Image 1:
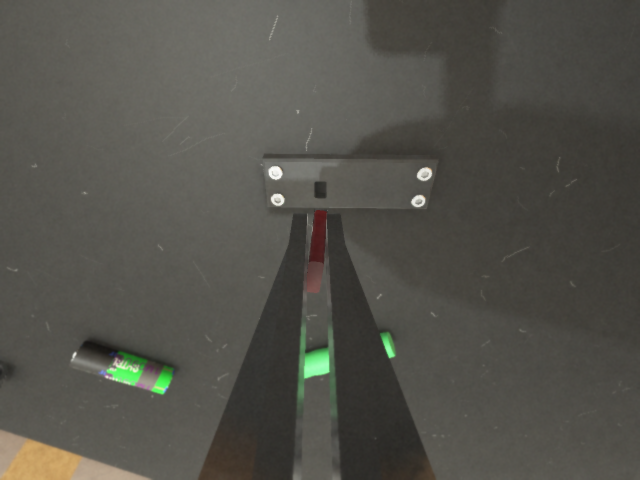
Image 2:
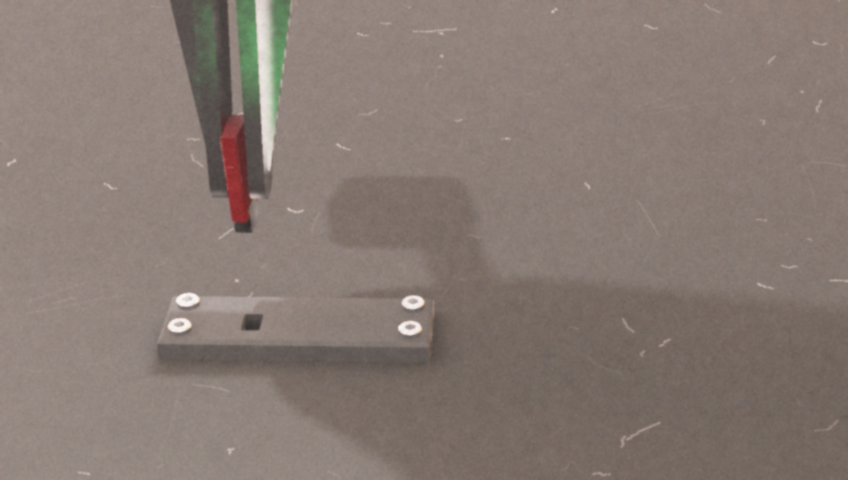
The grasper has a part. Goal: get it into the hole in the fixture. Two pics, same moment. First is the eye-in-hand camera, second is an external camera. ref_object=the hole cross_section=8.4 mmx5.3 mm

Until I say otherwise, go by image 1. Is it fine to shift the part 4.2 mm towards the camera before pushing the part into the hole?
Not yet. That move goes the wrong way. Tilt the part's tail end 2 degrees right, pivoting on its leading end. Twist it 6 degrees counterclockwise, as seen from its tail end. Shift the part 4.2 mm away from the camera. Then slide it straight in.
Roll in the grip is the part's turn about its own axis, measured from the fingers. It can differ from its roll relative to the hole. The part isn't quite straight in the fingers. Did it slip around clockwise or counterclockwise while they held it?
It slipped around clockwise, 6 degrees.
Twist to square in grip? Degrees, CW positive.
-6°
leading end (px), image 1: [320, 217]
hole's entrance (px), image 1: [320, 190]
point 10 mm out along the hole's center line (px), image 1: [320, 201]
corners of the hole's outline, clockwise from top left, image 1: [314, 181], [326, 181], [326, 198], [314, 198]
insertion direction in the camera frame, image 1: [0.02, -0.61, 0.79]
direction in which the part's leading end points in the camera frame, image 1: [0.06, -0.63, 0.77]
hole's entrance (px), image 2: [252, 322]
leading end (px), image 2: [247, 225]
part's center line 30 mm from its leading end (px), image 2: [233, 127]
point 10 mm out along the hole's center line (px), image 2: [249, 291]
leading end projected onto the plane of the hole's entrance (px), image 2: [254, 314]
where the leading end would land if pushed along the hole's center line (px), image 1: [320, 181]
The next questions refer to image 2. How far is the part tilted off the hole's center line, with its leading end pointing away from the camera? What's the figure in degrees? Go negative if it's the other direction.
1
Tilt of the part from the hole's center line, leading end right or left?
right
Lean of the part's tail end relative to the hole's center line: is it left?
yes
